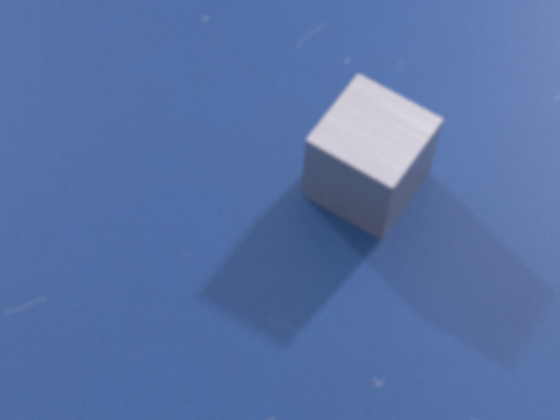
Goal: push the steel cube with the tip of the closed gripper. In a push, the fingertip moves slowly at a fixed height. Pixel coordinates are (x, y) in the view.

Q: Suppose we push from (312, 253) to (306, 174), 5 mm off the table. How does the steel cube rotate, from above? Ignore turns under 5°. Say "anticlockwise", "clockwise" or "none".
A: clockwise

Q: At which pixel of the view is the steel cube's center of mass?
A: (370, 157)

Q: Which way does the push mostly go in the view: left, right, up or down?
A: up
